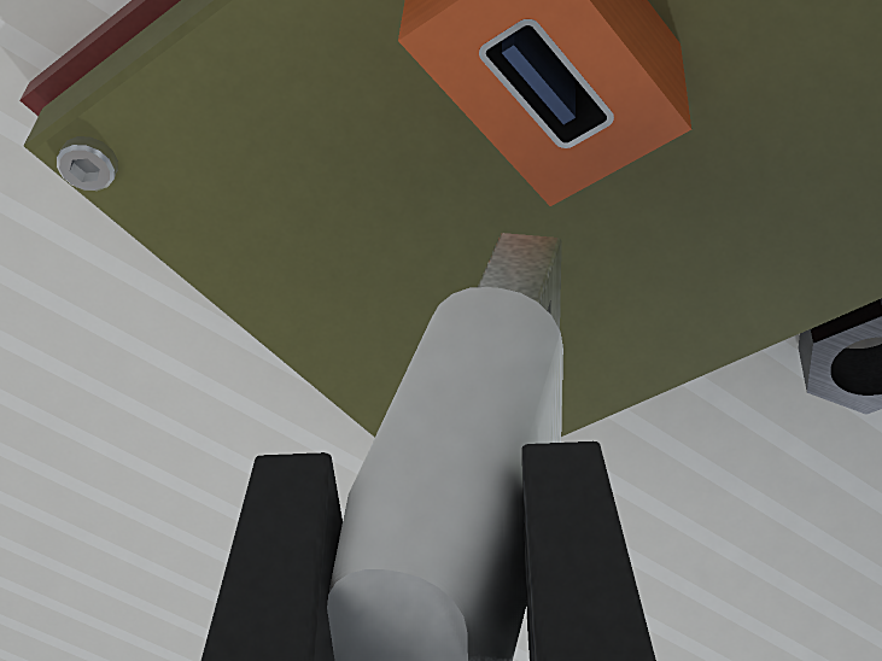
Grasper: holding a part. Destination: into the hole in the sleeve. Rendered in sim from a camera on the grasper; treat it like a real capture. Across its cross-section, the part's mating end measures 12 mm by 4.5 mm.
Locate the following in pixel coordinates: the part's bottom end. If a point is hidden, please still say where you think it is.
[530, 306]
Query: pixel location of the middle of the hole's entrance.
[547, 85]
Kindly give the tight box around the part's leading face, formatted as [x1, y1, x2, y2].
[499, 231, 562, 377]
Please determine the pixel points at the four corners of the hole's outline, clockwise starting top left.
[483, 51], [529, 22], [609, 118], [564, 144]
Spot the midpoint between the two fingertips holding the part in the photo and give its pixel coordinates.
[435, 546]
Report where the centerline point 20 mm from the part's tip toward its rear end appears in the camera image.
[471, 475]
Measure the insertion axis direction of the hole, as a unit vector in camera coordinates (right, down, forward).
[0.08, -0.69, 0.72]
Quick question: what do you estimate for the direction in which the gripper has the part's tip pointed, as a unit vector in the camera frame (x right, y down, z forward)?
[0.26, -0.50, 0.83]
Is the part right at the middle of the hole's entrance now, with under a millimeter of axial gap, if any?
No
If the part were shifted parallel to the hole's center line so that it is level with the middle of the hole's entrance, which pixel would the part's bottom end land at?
[535, 87]
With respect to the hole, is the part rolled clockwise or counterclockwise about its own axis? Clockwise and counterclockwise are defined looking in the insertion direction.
Clockwise
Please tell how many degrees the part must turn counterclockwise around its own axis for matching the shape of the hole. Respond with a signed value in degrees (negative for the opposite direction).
35
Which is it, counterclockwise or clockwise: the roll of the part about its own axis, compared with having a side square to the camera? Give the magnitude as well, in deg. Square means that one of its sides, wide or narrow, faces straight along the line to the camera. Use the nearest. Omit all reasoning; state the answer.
16 degrees counterclockwise
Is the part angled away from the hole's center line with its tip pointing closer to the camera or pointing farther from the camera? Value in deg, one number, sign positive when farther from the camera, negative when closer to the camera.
13
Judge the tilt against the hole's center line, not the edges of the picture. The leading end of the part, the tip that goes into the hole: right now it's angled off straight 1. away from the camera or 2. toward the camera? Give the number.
1
